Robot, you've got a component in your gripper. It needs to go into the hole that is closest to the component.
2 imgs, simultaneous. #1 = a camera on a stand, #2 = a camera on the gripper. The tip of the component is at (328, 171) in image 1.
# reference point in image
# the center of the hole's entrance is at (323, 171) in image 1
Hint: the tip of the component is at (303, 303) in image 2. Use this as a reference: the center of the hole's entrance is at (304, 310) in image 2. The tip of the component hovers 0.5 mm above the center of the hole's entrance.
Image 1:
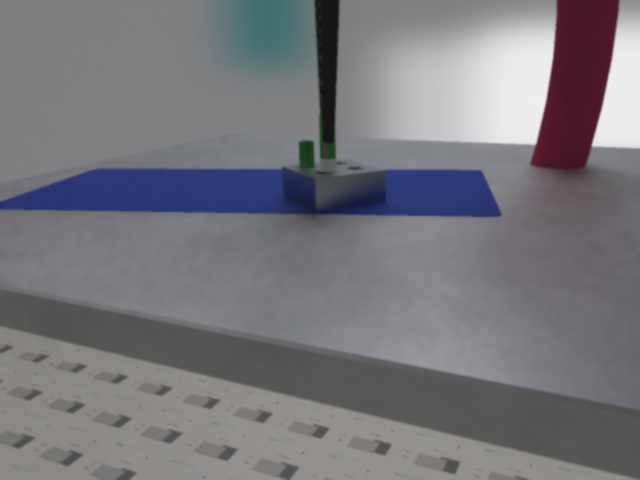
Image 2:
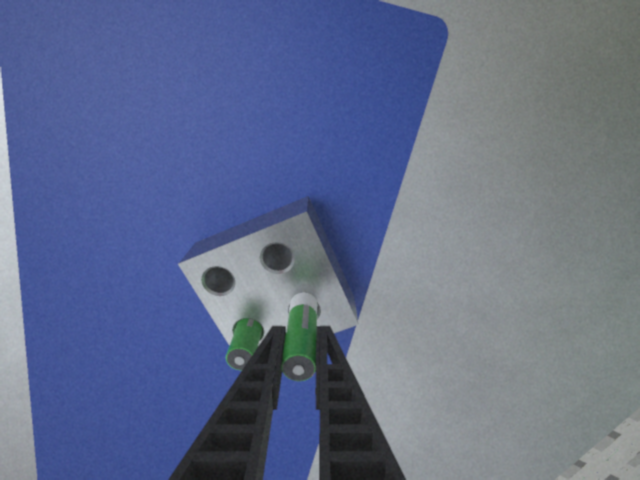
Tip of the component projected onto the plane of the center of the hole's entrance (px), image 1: (328, 171)
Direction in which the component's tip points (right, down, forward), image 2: [0.00, -0.39, 0.92]
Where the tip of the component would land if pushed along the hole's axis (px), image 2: (303, 303)
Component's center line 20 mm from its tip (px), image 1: (327, 148)
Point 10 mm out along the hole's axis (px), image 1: (322, 160)

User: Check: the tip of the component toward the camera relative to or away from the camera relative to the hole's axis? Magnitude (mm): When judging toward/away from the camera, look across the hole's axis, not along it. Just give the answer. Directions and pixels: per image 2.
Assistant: Toward, 4.6 mm
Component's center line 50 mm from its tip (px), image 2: (298, 368)
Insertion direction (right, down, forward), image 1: [0.03, 0.96, 0.29]
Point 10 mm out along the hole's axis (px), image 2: (303, 321)

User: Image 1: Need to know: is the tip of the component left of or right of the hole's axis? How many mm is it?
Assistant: Right, 4.6 mm

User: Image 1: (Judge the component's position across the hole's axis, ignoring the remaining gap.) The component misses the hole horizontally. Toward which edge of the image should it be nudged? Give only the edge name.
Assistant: left
